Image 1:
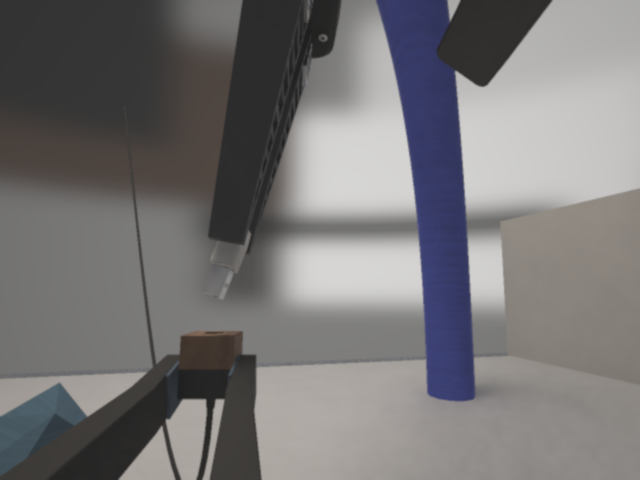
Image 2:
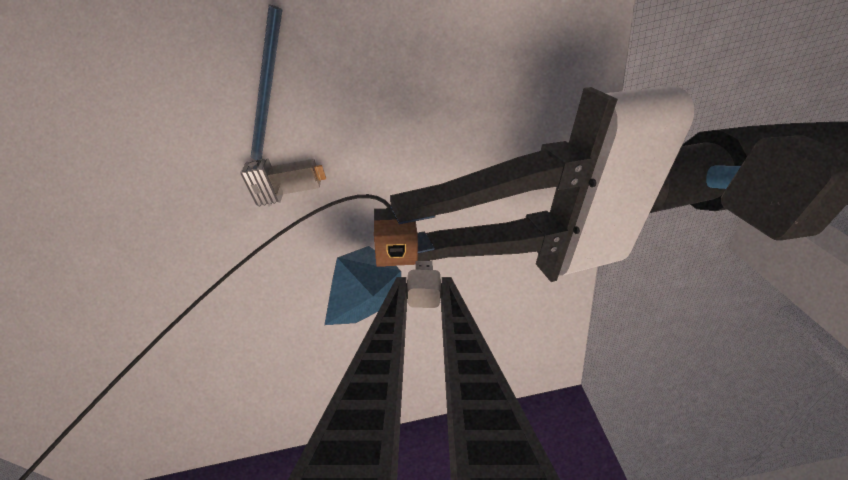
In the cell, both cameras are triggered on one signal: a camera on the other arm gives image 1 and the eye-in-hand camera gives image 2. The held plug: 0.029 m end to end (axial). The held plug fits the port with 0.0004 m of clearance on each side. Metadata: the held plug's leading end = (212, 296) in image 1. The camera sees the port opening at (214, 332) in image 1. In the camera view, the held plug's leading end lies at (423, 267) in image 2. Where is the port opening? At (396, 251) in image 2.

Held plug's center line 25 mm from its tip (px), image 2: (423, 293)
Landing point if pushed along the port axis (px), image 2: (421, 247)
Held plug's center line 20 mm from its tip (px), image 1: (231, 249)
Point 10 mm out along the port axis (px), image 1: (215, 308)

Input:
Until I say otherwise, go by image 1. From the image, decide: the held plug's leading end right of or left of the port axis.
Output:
Left

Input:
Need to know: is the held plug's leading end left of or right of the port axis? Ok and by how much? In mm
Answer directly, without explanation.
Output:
Left, 1.4 mm

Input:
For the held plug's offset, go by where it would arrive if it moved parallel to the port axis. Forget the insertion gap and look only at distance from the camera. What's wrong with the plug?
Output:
Too close to the camera.
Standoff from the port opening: 15.1 mm

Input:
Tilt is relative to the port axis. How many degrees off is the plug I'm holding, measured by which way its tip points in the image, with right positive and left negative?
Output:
-19°

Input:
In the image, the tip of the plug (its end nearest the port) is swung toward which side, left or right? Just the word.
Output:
left
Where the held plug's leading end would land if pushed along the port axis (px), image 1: (210, 335)
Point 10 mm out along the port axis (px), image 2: (397, 264)

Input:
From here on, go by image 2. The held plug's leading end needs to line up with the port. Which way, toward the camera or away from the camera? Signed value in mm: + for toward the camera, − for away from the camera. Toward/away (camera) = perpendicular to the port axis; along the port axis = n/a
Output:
-0.7

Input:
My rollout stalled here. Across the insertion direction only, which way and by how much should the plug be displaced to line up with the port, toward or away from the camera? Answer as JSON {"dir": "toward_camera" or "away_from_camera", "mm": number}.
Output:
{"dir": "away_from_camera", "mm": 0.7}
